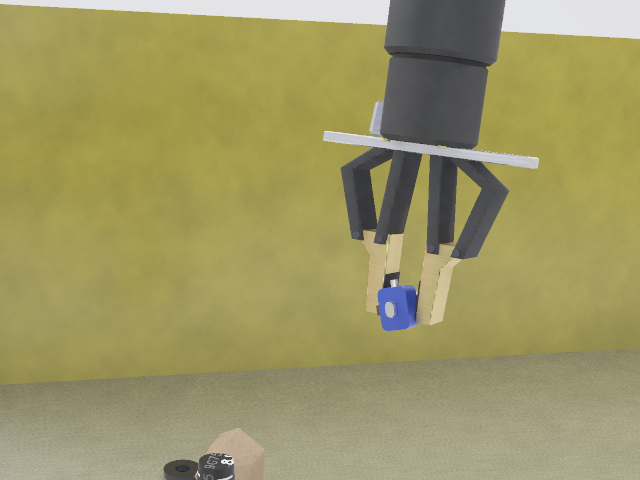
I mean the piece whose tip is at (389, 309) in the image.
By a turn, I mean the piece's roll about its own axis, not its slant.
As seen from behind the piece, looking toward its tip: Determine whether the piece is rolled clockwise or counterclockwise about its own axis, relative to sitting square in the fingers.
clockwise
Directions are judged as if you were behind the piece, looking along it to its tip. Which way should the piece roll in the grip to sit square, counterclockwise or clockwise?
counterclockwise
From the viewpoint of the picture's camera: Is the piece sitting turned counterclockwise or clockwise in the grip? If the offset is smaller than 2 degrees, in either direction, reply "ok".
counterclockwise
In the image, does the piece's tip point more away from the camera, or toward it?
toward
